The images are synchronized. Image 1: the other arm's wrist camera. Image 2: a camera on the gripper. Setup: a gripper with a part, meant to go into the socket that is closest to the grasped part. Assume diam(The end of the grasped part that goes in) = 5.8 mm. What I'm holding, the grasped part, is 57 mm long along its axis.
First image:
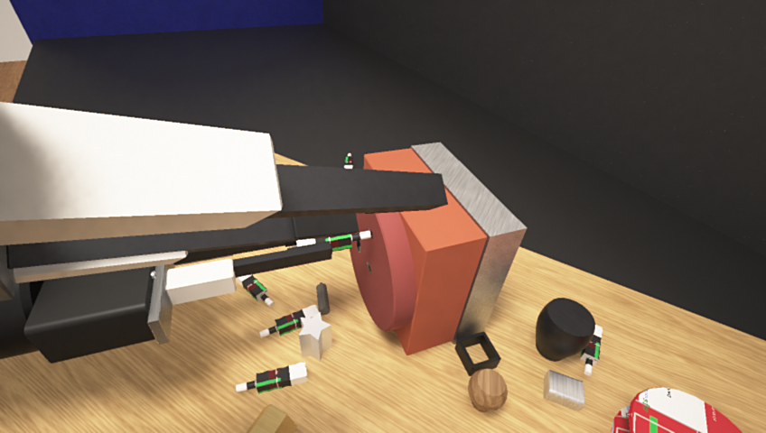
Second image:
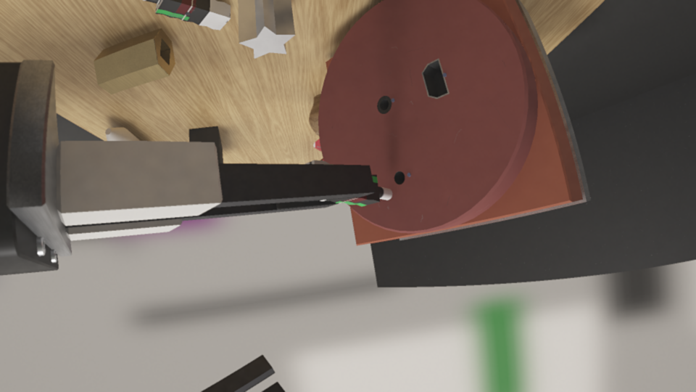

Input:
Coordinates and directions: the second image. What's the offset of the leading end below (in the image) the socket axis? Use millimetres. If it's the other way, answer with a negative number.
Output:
8.4

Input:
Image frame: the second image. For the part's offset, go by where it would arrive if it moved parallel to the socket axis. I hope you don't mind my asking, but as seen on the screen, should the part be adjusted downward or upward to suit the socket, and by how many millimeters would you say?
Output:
Upward, 8.4 mm

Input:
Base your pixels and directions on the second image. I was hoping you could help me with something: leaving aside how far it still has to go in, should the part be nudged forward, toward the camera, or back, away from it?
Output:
forward

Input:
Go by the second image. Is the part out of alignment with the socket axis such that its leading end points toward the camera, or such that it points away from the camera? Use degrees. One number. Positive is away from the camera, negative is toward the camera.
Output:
5
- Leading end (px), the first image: (369, 234)
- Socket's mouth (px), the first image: (371, 234)
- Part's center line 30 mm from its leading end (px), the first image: (332, 241)
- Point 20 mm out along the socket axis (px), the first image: (348, 239)
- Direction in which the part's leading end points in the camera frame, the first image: [0.97, -0.18, 0.17]
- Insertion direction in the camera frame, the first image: [0.93, -0.18, 0.32]
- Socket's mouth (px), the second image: (399, 177)
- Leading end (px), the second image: (387, 194)
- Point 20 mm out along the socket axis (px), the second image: (373, 176)
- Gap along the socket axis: 3.8 mm
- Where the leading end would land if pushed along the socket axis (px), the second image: (392, 194)
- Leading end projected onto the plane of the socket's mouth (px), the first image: (374, 233)
